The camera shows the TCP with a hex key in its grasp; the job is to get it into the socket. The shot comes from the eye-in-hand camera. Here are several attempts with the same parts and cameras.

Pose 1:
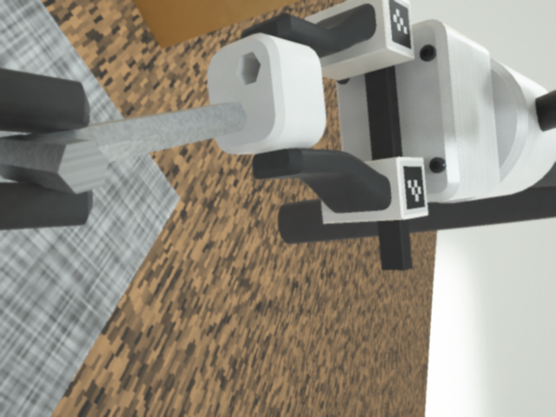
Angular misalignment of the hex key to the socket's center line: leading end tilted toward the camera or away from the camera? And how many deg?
Away, 4°

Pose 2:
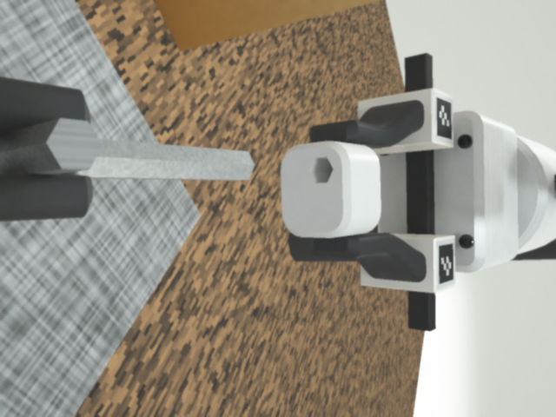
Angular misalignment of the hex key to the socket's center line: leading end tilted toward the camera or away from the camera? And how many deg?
0°

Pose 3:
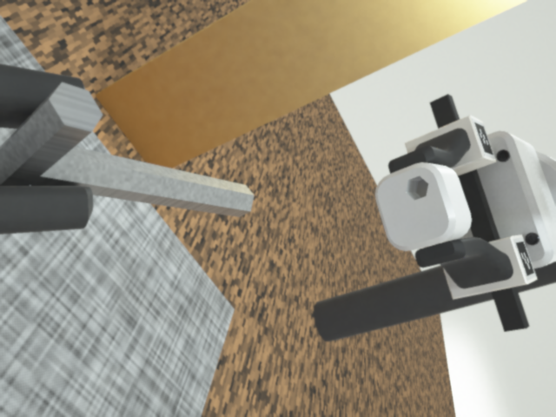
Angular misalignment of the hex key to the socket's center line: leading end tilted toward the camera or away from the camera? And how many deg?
Toward, 3°

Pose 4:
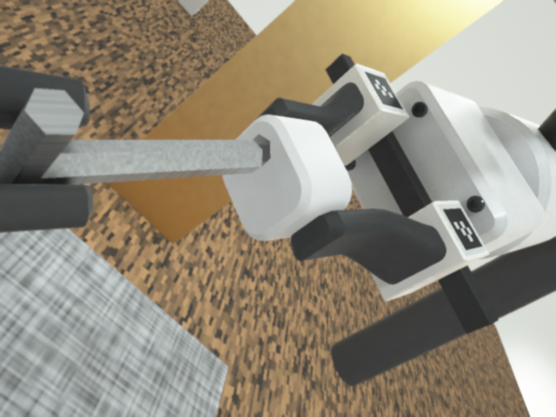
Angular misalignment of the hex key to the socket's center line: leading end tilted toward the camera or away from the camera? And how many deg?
Toward, 3°
